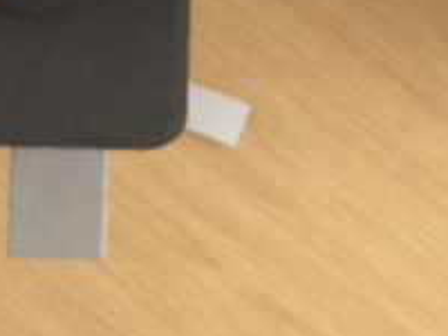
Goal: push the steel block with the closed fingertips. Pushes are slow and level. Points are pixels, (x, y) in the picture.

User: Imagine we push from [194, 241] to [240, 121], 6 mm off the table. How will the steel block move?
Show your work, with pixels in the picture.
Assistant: In the picture, it goes mostly up.
The center of mass is at [206, 112].
The push's line passes right of the center of mass.
Pushing up, right of the center of mass, turns it counterclockwise.
Answer: It slides, and turns counterclockwise by about 35° (seen from above).
